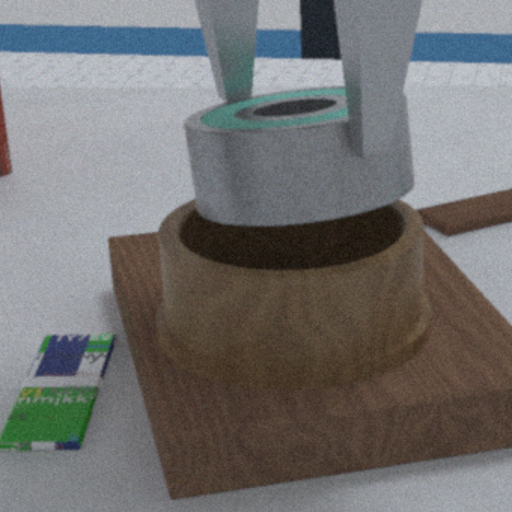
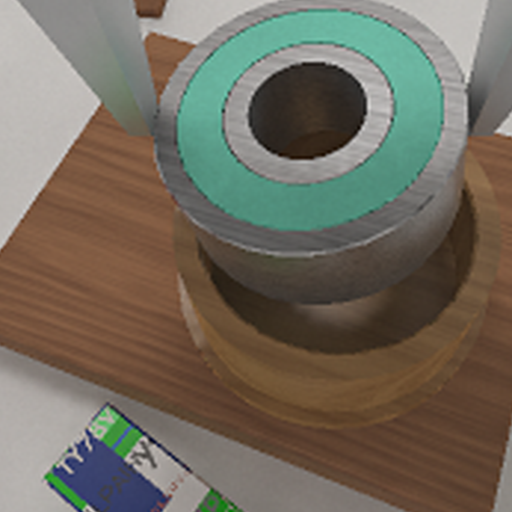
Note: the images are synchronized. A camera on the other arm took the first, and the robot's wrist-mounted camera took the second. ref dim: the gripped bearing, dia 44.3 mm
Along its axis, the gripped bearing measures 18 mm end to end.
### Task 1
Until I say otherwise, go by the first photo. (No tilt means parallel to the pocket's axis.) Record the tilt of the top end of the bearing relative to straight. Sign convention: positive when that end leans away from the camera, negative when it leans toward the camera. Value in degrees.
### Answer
6.0°
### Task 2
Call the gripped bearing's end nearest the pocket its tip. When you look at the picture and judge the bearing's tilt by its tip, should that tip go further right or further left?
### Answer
The tip should go further left.
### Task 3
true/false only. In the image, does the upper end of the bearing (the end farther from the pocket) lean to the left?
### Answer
true
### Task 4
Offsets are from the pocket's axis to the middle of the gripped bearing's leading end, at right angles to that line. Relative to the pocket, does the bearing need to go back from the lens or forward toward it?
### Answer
Forward toward the lens, 5 mm.
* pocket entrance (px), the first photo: (291, 225)
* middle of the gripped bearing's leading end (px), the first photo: (305, 194)
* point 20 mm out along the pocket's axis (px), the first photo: (287, 127)
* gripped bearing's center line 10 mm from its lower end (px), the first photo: (299, 145)
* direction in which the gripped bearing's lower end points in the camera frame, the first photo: [0.12, 0.92, 0.38]
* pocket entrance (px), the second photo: (336, 216)
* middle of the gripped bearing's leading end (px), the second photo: (322, 173)
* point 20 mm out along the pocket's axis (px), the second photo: (341, 146)
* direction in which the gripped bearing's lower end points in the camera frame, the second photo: [0.14, 0.51, 0.85]
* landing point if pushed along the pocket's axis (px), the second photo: (322, 188)
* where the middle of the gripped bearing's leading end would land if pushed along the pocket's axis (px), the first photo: (305, 216)
